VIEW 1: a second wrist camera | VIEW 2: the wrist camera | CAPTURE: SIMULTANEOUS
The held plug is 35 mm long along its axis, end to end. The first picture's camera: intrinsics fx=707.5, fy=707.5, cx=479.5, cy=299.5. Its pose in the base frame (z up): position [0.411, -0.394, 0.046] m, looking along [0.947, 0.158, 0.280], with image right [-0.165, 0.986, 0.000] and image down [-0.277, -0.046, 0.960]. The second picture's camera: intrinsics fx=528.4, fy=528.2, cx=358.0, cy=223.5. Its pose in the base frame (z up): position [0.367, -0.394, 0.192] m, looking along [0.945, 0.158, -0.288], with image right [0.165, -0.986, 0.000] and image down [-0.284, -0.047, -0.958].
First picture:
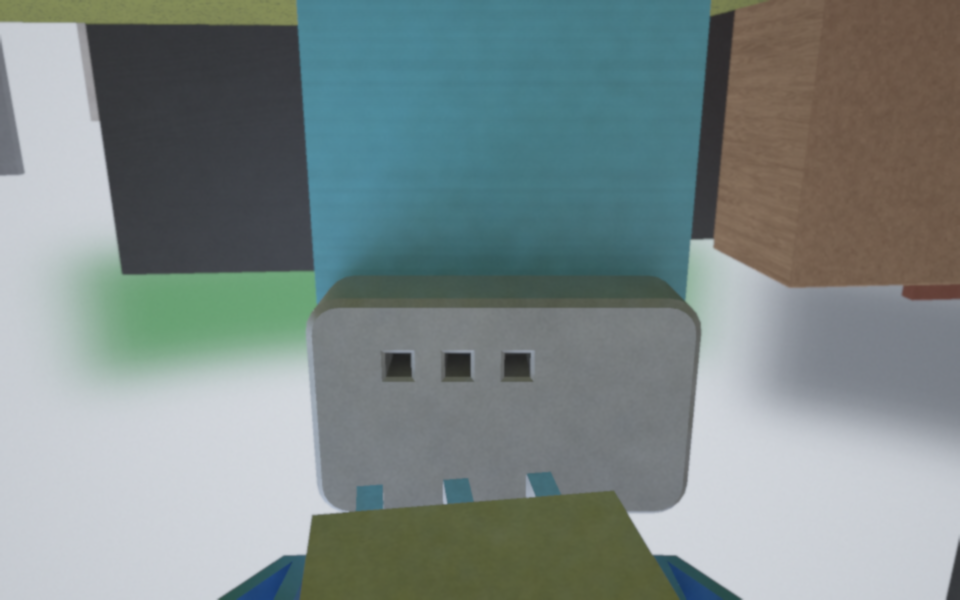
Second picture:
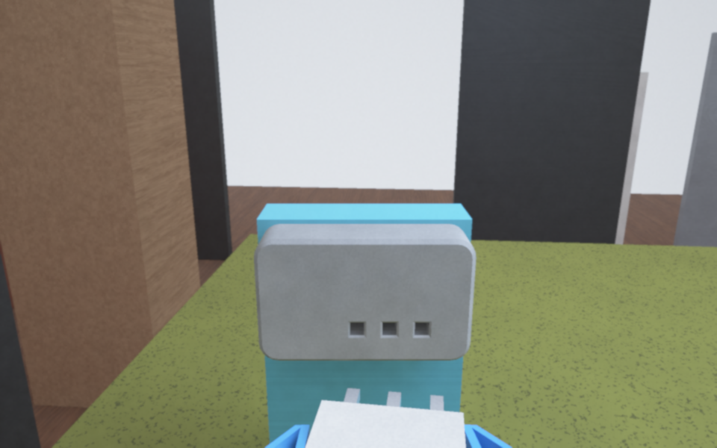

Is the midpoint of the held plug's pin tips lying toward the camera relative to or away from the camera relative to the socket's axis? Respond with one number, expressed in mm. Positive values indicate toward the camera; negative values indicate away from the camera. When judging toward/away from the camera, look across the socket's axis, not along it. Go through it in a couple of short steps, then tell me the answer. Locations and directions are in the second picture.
The second picture: leading end at [394, 397], socket at [389, 329]
The first picture: leading end at [455, 489], socket at [457, 366]
Let g be the gap along the axis, d the offset away from the second picture's camera, and s the offset to the right in the second picture
s ≈ -0.8 mm
In the second picture it looks 19.2 mm out along the axis: 0.47 g + 0.88 d = 19.2
In the first picture it looks 17.5 mm out along the axis: 0.37 g - 0.91 d + 0.19 s = 17.5
Solving: g = 43.8 mm, d = -1.6 mm
So: 1.6
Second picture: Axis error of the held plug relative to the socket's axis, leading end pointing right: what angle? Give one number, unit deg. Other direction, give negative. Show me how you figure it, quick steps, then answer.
Leading end at [394, 397]
20 mm back along its center line: [388, 444]
If it were straight, that would be at [399, 445]
The difference has a component of 11.2 px left
At about 3.95 px/mm, that's 11.2 / 3.95 = 2.8 mm
Its rear end leans asin(2.8 / 20) = 8° that way, so its leading end points right
So: 8
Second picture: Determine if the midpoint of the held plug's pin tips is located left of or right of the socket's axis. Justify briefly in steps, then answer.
Leading end at [394, 397], socket at [389, 329]
Gap along the axis ≈ 43.7 mm
Pushed straight in, it lands at [386, 326]
Its miss has a component of 2.2 px left
Scale that way ≈ 2.71 px/mm
Offset = 2.2 / 2.71 = 0.8 mm
So: Left
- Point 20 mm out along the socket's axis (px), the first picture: [454, 408]
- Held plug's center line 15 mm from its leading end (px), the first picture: [469, 555]
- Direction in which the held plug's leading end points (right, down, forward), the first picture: [-0.14, -0.28, 0.95]
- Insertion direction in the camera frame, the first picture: [0.00, -0.28, 0.96]
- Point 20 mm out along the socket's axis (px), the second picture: [393, 358]
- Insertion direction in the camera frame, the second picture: [0.00, -0.29, 0.96]
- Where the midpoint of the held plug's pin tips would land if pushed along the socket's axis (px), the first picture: [462, 373]
